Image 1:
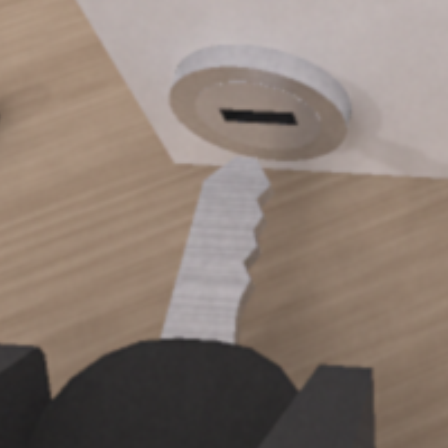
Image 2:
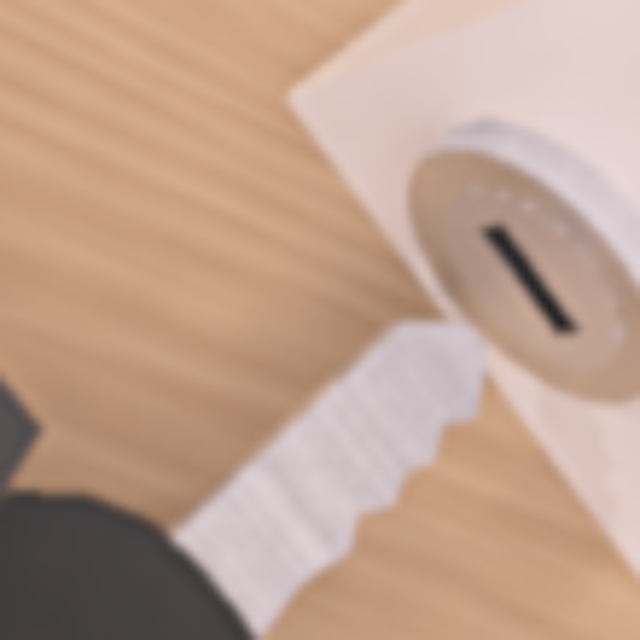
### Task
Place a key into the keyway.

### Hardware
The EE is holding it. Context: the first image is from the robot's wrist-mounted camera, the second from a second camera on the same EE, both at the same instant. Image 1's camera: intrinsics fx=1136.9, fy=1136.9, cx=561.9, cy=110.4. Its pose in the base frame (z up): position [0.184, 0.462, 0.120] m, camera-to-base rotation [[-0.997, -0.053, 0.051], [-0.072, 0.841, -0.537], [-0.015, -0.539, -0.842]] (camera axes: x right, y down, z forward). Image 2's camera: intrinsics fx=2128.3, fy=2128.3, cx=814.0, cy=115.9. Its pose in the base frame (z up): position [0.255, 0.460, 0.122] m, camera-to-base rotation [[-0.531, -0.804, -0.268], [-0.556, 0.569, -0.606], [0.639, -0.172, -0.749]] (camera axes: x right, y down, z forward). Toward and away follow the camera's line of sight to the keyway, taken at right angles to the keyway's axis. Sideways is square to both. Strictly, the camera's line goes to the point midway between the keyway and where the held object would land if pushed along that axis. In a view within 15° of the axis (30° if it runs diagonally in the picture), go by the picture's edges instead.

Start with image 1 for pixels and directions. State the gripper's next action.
It's lined up and straight, so guide it straight in.
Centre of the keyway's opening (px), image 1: x=258, y=116
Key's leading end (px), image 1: x=248, y=162
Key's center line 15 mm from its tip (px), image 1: x=214, y=294
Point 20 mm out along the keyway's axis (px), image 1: x=215, y=288
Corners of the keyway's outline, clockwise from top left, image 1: x=218, y=108, x=293, y=112, x=298, y=125, x=225, y=121
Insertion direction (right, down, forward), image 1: [0.07, -0.84, 0.54]
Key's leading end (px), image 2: x=467, y=341
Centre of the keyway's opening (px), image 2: x=530, y=279
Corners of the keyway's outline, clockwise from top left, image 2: x=478, y=228, x=503, y=221, x=582, y=331, x=556, y=336
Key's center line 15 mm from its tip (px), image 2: x=281, y=521
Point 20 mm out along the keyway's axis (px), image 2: x=289, y=512
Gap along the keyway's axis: 5.6 mm
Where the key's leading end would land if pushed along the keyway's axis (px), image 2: x=530, y=280
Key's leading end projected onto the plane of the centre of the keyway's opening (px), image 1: x=259, y=117
